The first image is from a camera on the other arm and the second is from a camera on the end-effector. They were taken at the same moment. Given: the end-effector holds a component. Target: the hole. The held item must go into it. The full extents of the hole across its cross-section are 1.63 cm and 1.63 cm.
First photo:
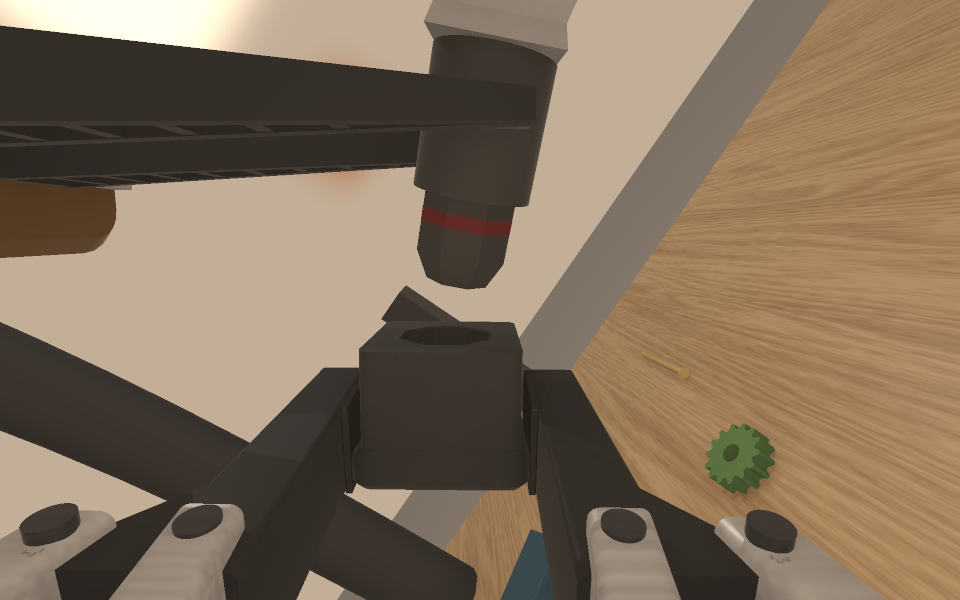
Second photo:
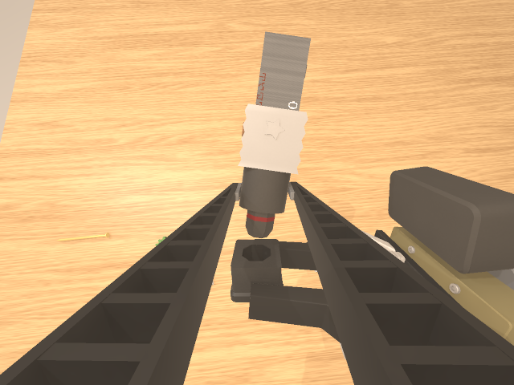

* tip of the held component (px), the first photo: (456, 279)
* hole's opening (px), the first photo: (446, 334)
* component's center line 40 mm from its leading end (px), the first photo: (496, 48)
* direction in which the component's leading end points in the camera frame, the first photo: [-0.18, 0.94, 0.29]
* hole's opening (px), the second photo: (256, 251)
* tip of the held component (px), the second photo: (257, 234)
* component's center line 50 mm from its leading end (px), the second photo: (270, 148)
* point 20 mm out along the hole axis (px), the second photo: (255, 222)
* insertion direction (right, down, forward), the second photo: [0.03, 0.94, 0.34]
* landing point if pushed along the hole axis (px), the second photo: (258, 249)
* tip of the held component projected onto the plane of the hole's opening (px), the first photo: (456, 335)
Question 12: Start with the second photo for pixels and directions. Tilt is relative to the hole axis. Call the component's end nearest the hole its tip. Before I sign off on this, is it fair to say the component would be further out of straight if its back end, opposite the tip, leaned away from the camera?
Yes
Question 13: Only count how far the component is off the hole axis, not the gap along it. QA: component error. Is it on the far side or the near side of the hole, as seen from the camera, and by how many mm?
Far side, 2 mm
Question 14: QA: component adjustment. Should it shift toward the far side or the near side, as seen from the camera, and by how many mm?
Near side, 2 mm
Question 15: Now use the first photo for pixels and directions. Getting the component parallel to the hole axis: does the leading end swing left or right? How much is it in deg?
right, 9°
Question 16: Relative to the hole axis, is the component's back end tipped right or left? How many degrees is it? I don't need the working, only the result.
right, 9°
